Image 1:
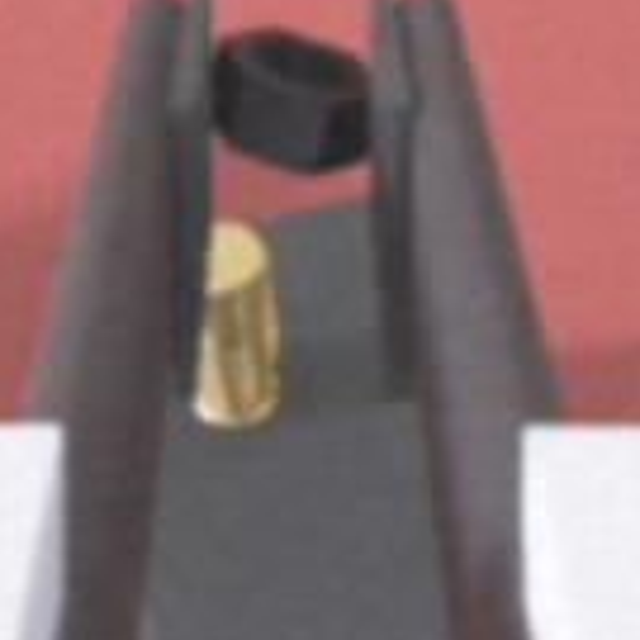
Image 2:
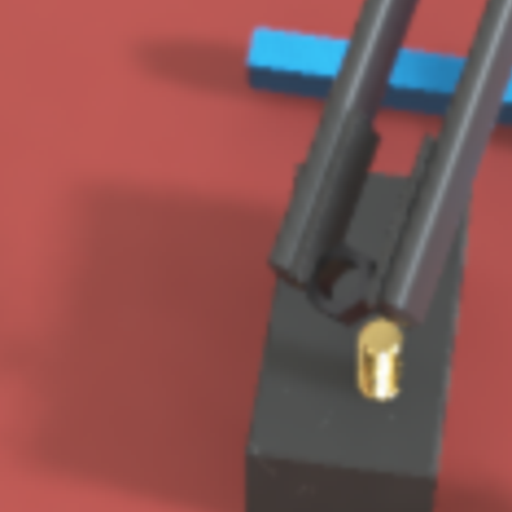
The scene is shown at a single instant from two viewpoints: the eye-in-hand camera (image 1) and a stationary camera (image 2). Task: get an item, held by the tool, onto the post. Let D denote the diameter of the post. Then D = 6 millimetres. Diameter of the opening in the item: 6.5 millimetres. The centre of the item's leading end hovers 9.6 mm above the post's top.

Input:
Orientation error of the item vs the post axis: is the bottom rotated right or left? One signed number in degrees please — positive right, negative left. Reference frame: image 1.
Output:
-20
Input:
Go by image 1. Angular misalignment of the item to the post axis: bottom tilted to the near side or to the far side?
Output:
near side
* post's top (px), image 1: (221, 256)
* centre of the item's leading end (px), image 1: (281, 138)
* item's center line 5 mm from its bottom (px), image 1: (301, 65)
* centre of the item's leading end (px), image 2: (353, 291)
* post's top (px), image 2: (381, 336)
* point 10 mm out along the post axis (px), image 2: (383, 297)
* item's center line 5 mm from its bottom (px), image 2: (338, 279)
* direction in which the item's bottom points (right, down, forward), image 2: [0.40, 0.42, 0.81]
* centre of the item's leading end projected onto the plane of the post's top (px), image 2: (351, 328)
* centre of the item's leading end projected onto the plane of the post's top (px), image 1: (290, 246)
